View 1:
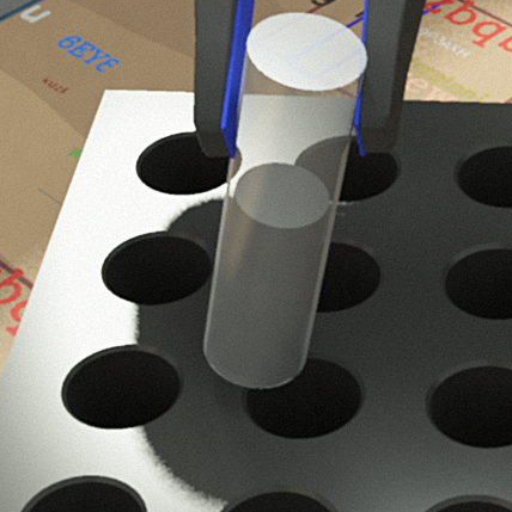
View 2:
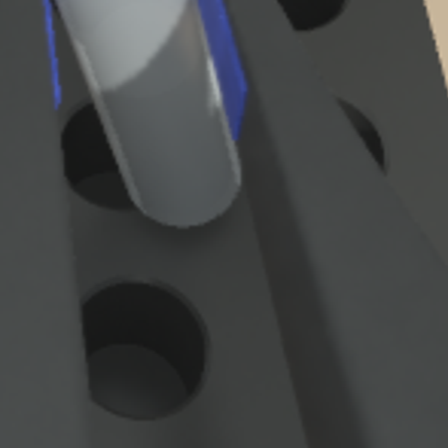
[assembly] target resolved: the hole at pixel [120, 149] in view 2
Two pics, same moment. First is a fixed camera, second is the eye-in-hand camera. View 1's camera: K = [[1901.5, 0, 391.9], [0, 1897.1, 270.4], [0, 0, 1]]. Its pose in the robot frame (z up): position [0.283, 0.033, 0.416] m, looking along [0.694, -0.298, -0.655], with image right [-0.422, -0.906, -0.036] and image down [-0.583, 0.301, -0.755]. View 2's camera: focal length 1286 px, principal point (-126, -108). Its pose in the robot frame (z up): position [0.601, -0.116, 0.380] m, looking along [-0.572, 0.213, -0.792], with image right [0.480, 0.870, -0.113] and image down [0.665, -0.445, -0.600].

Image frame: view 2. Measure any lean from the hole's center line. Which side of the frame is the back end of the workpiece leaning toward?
Left

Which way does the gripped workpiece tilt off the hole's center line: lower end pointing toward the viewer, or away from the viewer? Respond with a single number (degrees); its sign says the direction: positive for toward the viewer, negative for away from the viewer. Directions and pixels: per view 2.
0

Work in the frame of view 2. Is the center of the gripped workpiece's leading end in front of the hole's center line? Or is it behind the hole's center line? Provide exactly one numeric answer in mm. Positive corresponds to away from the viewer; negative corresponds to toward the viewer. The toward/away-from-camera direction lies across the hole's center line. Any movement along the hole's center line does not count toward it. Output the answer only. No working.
-5

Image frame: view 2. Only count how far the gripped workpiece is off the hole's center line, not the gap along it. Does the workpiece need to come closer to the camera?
No.

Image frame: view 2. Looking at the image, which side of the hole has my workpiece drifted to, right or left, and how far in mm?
Right, 11 mm

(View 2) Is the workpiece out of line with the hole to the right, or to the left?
right
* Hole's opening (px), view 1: (303, 394)
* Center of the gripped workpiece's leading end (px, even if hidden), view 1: (254, 352)
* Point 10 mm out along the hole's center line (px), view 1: (299, 355)
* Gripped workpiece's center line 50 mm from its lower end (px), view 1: (288, 156)
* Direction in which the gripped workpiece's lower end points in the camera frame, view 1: [-0.17, 0.70, 0.70]
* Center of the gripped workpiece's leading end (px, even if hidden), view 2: (183, 175)
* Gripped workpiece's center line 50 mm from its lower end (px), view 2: (133, 14)
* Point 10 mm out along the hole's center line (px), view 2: (122, 123)
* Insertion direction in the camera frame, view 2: [0.11, 0.60, 0.79]
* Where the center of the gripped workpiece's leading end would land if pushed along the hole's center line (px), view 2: (181, 184)
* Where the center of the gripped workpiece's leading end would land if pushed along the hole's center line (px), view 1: (256, 366)

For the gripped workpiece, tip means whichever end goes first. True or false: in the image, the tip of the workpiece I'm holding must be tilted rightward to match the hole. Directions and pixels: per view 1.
True

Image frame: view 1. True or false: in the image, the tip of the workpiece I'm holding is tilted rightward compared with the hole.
False

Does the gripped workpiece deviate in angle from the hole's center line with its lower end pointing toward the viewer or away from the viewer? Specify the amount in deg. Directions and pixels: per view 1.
Away, 6 degrees
